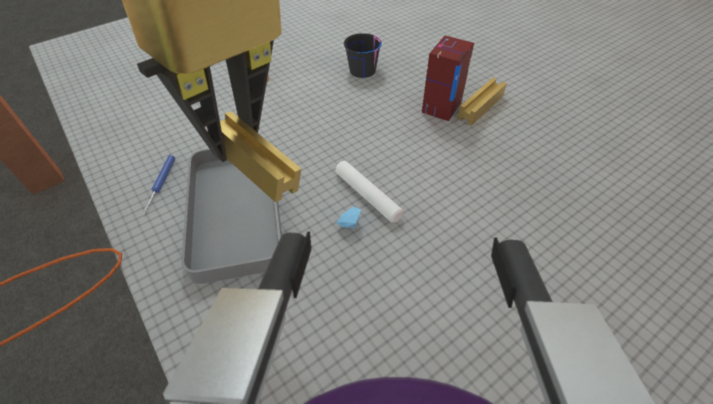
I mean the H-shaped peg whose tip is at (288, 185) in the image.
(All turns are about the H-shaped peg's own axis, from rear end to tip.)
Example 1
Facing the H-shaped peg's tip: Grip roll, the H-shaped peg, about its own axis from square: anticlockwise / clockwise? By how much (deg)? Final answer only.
Clockwise, 9°

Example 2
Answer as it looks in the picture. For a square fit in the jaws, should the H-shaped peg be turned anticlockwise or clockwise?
Anticlockwise

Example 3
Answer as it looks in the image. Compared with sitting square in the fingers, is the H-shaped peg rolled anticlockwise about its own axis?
No

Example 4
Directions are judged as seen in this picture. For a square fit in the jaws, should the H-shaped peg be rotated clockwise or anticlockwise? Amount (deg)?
Anticlockwise, 9°
